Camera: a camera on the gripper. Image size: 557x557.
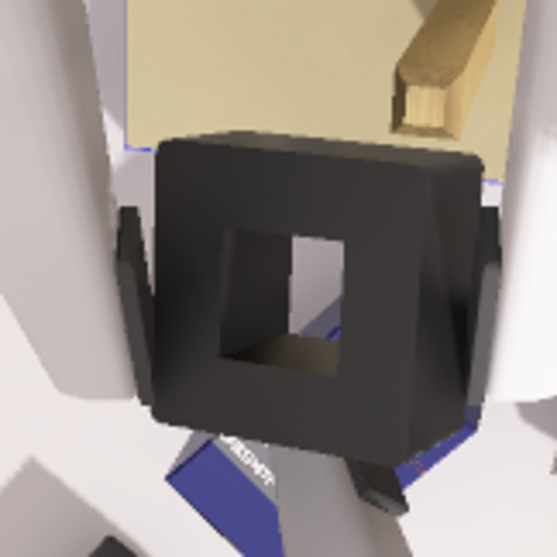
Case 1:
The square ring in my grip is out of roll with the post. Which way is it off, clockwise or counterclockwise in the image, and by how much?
Counterclockwise, by 2.6°.
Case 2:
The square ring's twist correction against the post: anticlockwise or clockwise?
The twist correction is clockwise.
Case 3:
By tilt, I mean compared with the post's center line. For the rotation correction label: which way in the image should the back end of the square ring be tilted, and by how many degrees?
Right, 16.6°
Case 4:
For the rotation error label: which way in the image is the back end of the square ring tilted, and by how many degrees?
Left, 16.6°
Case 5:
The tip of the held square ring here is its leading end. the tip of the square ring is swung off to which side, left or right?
right
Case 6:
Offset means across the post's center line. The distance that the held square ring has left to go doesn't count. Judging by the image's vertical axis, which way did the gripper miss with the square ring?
Down
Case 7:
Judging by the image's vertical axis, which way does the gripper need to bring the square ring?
Up
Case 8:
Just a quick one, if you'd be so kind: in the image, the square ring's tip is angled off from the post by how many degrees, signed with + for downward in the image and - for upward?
+8.6°
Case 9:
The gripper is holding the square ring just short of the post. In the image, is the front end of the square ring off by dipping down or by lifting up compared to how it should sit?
down
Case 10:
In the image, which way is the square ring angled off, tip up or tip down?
Tip down
